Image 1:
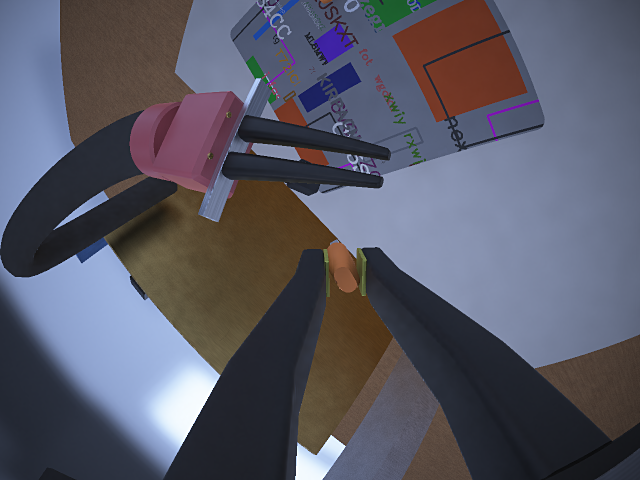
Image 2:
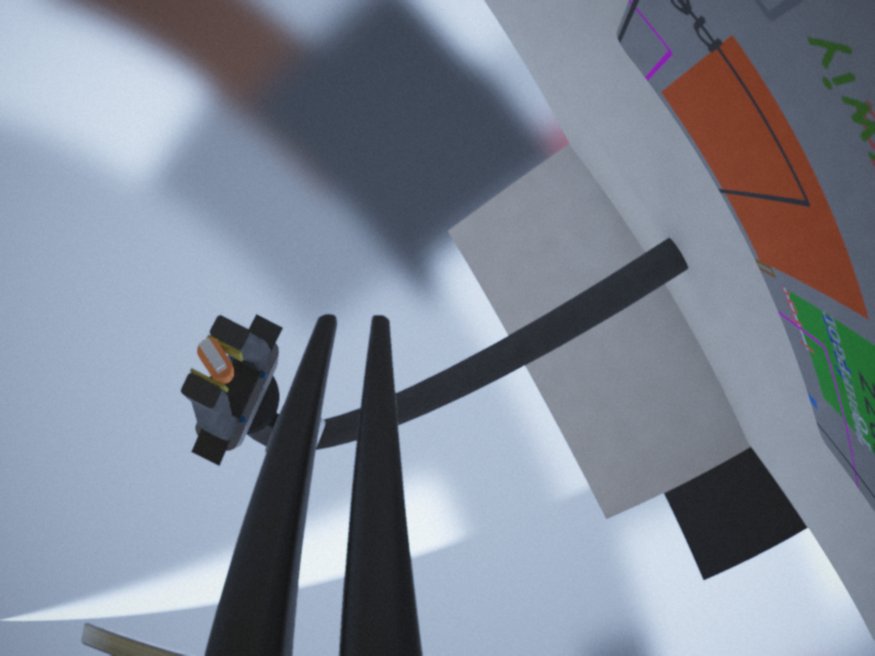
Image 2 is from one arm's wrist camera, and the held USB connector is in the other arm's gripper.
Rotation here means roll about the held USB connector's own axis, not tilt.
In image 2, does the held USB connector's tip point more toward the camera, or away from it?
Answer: toward
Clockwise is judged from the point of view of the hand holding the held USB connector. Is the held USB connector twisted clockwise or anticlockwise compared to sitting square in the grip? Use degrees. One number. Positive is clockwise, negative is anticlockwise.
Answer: -29
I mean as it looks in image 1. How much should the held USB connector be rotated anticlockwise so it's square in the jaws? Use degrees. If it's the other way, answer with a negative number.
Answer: -29
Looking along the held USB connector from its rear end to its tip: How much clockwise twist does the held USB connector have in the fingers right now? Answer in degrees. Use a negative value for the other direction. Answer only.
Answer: -29
